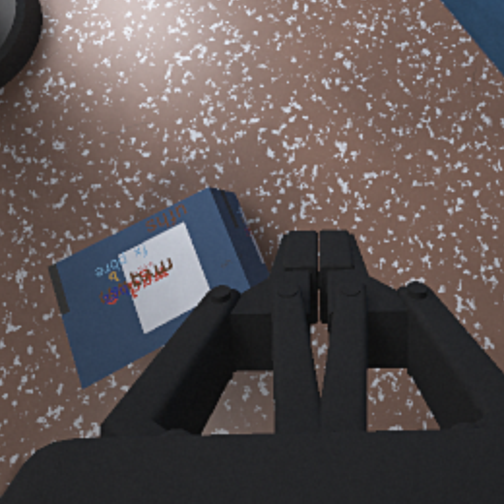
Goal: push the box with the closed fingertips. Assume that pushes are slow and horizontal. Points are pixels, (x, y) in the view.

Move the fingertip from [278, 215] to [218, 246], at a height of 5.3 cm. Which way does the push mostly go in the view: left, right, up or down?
left

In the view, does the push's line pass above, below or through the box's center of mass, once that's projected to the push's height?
Through it

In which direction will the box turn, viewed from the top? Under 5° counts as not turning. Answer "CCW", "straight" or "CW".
straight
